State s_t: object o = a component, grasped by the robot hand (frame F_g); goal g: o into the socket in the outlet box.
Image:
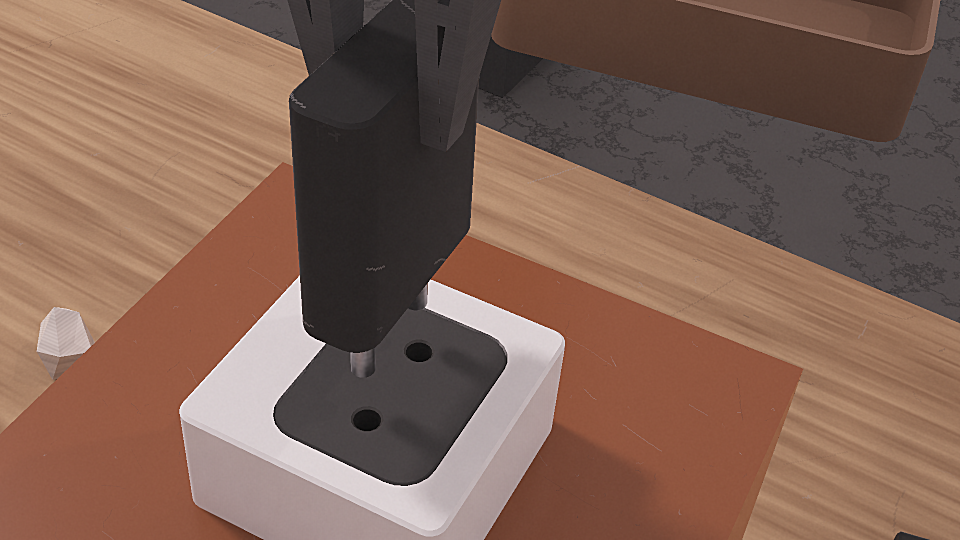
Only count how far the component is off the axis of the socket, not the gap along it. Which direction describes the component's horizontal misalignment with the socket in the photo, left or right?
Left
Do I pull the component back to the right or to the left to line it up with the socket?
right
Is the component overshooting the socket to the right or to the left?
left
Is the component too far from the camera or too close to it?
Too far from the camera, by 3.8 mm.
